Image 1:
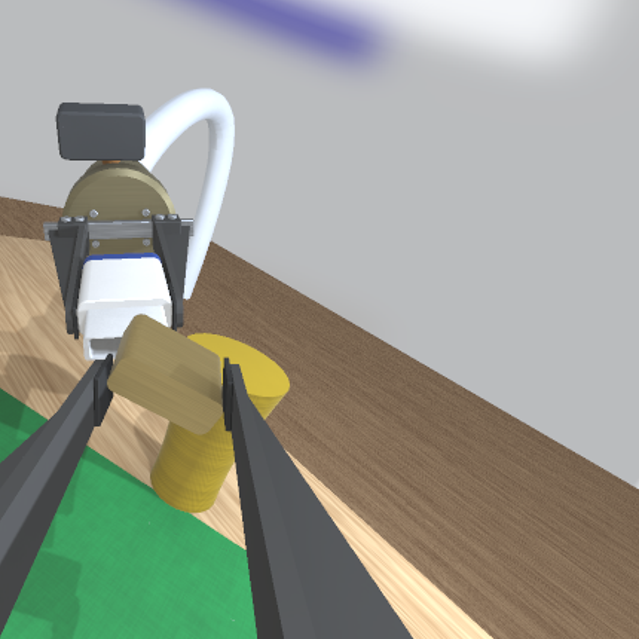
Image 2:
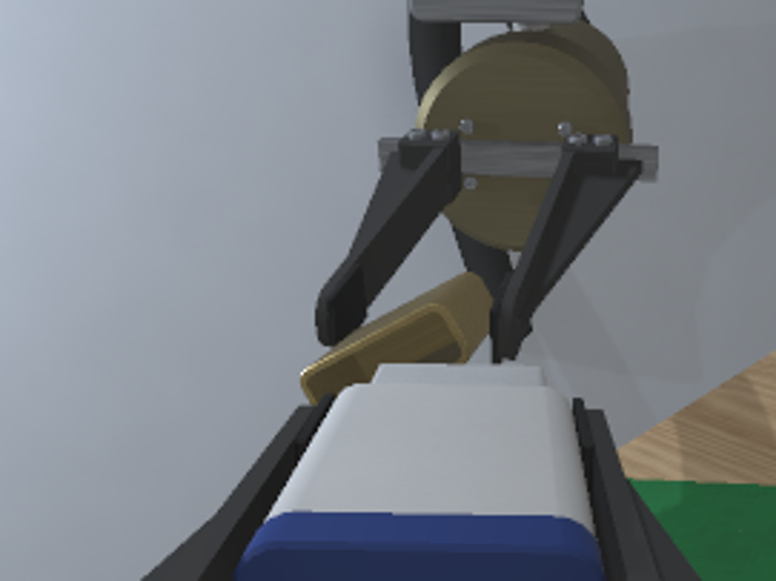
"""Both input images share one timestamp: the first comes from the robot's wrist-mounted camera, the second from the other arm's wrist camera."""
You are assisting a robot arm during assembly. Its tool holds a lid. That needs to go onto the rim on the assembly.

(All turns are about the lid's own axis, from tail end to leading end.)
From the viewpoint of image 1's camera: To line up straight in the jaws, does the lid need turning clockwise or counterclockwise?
Counterclockwise
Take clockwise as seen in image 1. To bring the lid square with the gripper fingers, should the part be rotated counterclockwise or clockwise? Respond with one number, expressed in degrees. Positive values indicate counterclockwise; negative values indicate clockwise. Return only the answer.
+30.8
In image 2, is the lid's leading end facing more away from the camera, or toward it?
Toward
